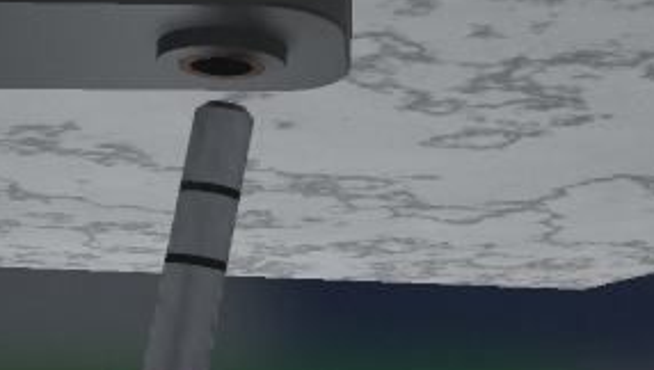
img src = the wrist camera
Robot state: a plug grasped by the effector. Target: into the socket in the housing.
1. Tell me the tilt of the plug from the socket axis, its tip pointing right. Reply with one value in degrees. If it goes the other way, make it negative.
8
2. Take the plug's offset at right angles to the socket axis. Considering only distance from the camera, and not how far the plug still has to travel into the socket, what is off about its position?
It is too far from the camera
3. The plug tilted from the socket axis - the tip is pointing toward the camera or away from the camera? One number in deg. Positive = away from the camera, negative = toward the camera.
-2
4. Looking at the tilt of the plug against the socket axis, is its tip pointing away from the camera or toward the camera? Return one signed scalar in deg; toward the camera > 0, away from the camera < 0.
2
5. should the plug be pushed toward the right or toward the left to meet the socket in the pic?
toward the left
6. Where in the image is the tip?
x=226, y=106
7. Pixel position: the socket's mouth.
x=221, y=66
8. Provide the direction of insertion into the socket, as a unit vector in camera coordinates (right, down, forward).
[-0.01, -0.95, 0.30]
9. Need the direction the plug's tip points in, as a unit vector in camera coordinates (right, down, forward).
[0.13, -0.95, 0.29]
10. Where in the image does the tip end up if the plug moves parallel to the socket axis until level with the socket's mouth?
x=228, y=71
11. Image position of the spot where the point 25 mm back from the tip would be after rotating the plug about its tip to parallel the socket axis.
x=214, y=344
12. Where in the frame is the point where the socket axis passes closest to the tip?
x=219, y=101
